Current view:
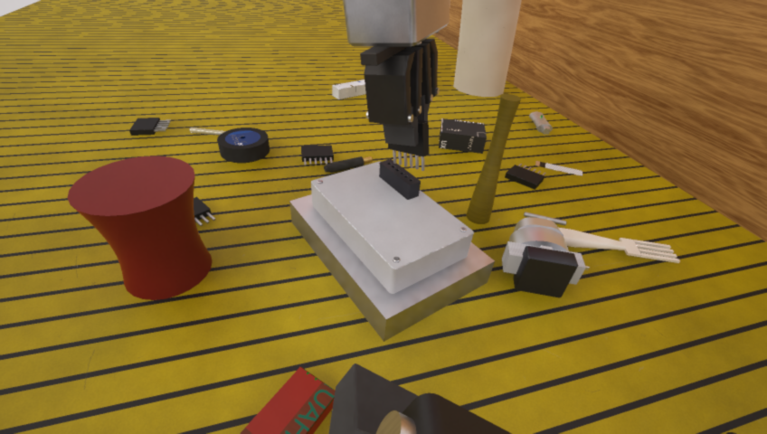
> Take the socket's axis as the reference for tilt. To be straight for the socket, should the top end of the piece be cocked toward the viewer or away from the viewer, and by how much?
Toward the viewer, 8°
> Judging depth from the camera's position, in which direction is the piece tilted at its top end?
Away from the camera's position
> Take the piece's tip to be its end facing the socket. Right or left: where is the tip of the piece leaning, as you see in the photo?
right
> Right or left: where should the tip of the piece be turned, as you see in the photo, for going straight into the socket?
left
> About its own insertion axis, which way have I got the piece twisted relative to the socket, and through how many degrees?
Counterclockwise, through 13 degrees.
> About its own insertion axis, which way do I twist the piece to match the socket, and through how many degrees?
Clockwise, through 13 degrees.
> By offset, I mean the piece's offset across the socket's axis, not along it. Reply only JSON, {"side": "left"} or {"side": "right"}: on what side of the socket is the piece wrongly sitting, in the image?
{"side": "right"}
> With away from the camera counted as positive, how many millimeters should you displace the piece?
-2.9 mm
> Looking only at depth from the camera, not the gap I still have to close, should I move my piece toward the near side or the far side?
Toward the near side.
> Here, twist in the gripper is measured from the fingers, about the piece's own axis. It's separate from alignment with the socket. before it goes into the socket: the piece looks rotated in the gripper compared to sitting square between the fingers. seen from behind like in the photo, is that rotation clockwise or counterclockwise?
clockwise
